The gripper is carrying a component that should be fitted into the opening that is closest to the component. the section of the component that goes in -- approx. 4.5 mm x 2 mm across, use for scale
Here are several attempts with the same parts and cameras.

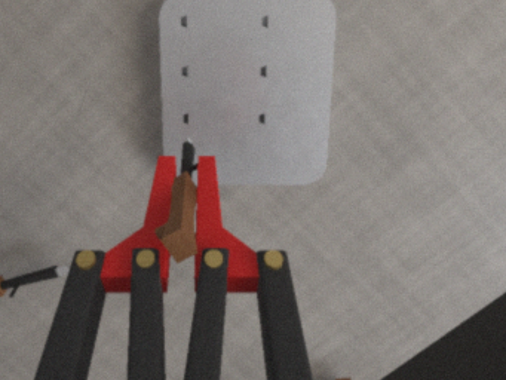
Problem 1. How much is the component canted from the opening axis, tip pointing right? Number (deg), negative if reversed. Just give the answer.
-0.8

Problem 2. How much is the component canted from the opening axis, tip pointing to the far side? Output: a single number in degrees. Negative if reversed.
+0.1

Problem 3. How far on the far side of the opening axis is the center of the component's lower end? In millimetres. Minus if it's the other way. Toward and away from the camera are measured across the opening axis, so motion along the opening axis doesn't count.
+2.5

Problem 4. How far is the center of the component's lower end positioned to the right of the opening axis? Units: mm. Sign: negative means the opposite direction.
+2.9
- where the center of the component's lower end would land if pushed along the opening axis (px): (191,125)
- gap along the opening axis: 17.5 mm

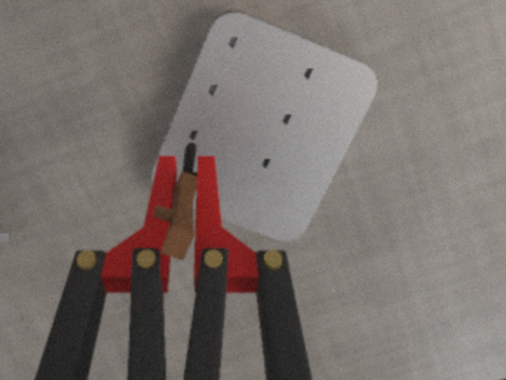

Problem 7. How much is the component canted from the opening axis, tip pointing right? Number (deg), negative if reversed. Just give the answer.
0.0

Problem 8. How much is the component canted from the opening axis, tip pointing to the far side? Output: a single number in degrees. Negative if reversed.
-0.3

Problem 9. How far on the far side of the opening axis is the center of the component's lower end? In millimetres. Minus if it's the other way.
0.0

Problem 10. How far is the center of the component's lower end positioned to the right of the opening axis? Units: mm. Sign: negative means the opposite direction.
-0.2
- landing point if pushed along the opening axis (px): (192,134)
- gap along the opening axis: 9.5 mm

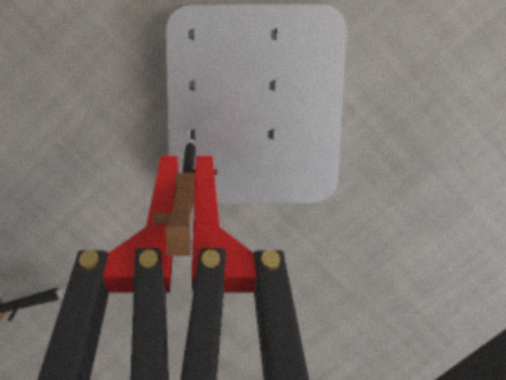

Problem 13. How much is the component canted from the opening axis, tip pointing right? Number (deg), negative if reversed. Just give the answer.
0.0

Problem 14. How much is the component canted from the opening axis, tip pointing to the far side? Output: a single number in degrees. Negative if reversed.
0.0

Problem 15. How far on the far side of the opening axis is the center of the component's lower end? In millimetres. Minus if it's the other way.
0.0

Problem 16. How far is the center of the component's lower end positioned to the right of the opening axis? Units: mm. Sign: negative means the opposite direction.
0.0
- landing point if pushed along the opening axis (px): (192,134)
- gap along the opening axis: 11.1 mm

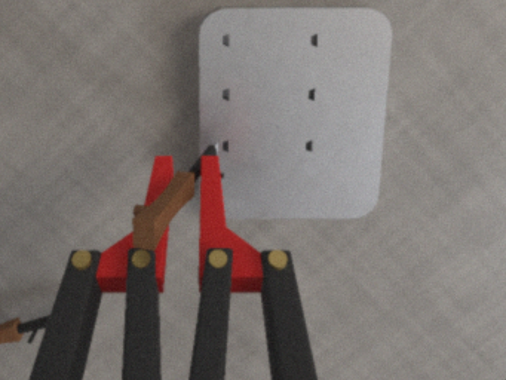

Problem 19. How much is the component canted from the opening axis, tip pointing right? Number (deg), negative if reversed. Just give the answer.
+16.5

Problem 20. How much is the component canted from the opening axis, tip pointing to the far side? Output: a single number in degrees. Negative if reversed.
+2.3

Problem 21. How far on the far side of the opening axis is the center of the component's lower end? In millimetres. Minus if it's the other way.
-0.2

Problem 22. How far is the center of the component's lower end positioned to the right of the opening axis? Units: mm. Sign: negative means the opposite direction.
-3.6
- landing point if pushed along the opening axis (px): (215,146)
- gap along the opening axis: 1.1 mm

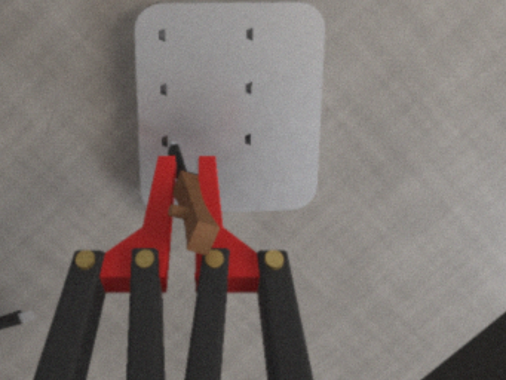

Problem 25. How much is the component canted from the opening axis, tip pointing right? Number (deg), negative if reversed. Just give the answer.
-8.2

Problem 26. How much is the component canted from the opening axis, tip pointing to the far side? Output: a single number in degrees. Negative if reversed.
+1.1

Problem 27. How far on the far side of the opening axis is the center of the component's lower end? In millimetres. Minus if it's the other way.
+1.1

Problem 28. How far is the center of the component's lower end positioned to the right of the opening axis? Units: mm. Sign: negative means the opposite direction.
+2.8
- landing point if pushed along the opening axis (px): (171,144)
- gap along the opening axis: 0.9 mm
